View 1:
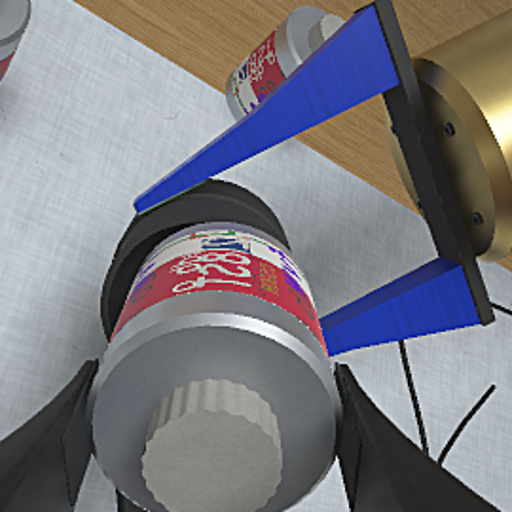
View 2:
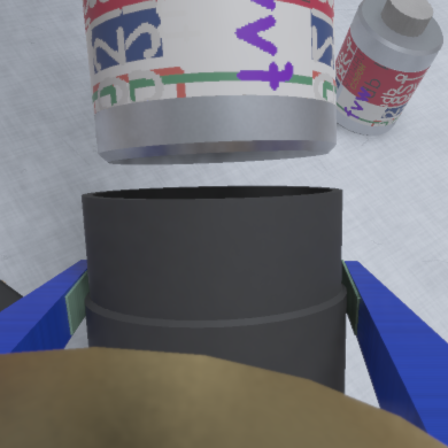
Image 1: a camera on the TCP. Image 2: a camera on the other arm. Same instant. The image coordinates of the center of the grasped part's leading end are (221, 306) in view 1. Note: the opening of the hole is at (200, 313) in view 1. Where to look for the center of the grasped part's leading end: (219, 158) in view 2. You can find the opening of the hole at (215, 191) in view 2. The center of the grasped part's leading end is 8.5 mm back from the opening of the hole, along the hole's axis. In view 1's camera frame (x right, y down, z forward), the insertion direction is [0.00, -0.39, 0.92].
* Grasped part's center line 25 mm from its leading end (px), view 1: (219, 341)
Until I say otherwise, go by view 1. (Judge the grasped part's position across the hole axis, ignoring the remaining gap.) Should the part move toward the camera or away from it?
away
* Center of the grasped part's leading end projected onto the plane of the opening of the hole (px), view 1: (221, 297)
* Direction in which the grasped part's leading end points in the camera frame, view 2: [0.05, 0.98, 0.17]
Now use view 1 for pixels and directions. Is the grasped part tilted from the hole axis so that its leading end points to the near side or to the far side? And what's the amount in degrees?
3° to the near side
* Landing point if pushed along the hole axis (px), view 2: (221, 192)
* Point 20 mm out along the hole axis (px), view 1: (198, 337)
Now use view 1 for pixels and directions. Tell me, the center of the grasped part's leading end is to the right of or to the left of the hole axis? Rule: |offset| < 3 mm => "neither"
Right
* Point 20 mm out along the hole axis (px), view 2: (212, 114)
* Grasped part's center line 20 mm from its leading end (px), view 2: (214, 75)
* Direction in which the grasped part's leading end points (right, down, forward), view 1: [0.01, -0.43, 0.90]
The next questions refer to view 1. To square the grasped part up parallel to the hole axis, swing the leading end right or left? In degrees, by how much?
1° left
